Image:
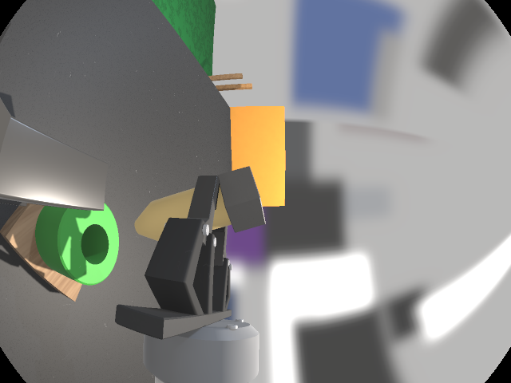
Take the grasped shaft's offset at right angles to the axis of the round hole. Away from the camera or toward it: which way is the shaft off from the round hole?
away

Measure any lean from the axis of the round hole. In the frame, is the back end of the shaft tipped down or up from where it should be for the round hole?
up

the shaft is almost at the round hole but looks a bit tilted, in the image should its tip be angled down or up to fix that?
its tip should be angled up.

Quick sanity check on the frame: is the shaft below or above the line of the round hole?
Above

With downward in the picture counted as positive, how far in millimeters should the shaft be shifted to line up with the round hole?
+17.8 mm

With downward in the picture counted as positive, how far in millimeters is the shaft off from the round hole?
-17.8 mm
